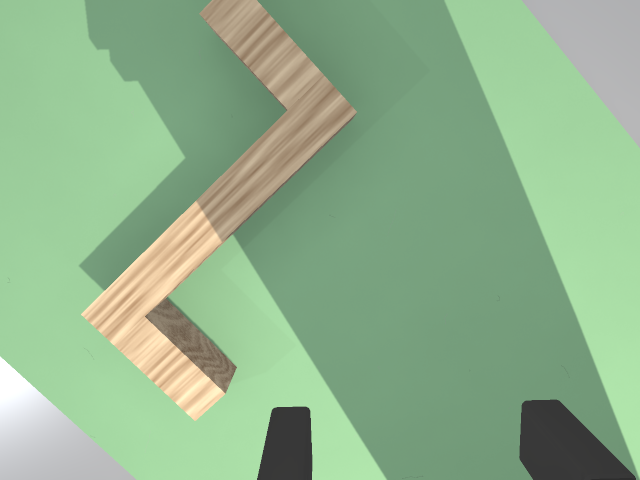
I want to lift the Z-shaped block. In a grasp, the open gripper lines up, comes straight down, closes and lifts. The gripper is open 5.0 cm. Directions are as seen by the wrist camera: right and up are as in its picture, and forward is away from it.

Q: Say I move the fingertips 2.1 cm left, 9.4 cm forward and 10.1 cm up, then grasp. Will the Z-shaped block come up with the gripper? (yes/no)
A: no

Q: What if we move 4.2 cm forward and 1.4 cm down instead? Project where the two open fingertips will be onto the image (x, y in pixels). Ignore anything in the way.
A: (313, 423) and (463, 419)

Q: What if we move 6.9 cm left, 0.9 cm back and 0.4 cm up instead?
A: (0, 434) and (225, 428)

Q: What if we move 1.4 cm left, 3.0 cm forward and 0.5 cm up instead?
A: (269, 377) and (430, 372)

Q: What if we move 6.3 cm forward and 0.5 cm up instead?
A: (314, 349) and (445, 346)
